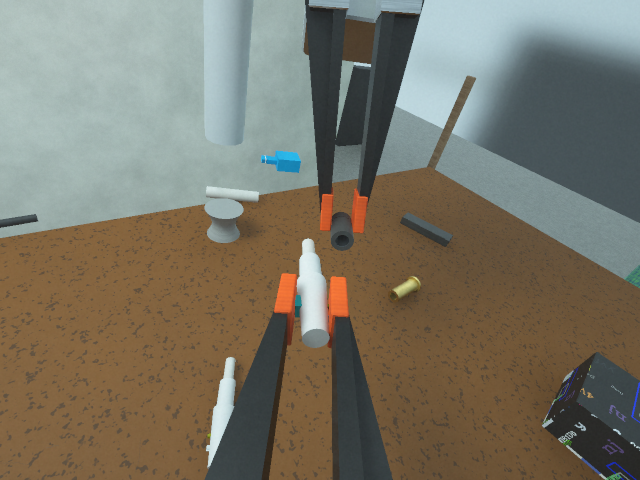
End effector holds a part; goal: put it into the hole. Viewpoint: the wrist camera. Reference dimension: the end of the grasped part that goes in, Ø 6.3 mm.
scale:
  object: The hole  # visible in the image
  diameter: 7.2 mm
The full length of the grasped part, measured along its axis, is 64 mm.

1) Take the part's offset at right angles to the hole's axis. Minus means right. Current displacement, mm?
18.2 mm
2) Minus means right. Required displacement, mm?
-18.2 mm
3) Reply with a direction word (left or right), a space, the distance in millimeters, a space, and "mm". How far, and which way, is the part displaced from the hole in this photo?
left 18.2 mm
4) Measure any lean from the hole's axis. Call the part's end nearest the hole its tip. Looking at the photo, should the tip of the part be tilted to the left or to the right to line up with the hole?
To the right.
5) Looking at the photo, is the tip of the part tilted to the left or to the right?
To the left.
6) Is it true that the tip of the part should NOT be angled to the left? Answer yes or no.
yes
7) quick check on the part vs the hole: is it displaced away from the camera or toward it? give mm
toward the camera, 2.2 mm
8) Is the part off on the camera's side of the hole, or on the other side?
the camera's side
